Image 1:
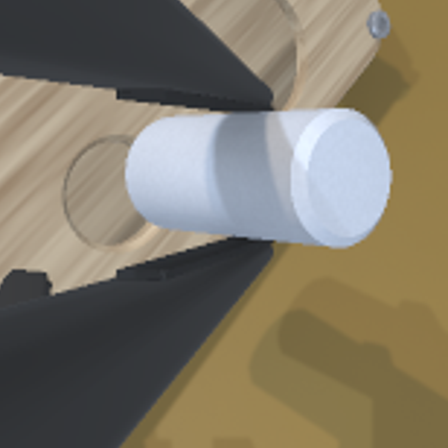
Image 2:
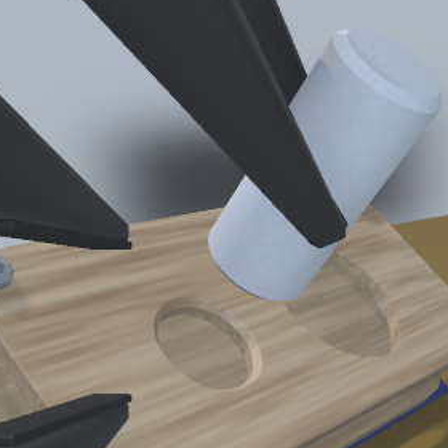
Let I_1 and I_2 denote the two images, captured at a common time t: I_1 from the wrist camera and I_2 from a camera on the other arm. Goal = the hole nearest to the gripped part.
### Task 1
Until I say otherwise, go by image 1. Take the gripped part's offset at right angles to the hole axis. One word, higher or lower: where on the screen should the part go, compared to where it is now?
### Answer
lower
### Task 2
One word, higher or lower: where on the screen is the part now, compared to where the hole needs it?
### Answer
higher
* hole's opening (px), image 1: (120, 193)
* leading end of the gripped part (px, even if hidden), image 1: (172, 172)
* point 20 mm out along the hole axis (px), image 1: (182, 197)
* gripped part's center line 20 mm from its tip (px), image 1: (244, 174)
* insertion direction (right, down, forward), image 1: [-0.76, 0.00, 0.65]
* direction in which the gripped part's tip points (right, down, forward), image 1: [-0.76, 0.00, 0.65]
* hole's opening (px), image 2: (209, 342)
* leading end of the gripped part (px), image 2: (253, 265)
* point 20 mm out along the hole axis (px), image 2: (261, 267)
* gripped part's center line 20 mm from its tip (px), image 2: (311, 181)
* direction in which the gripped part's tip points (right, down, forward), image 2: [-0.49, 0.66, 0.56]
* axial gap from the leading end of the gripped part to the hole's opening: 16.8 mm
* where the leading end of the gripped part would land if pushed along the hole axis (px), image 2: (211, 327)
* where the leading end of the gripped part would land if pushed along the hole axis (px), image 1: (121, 171)
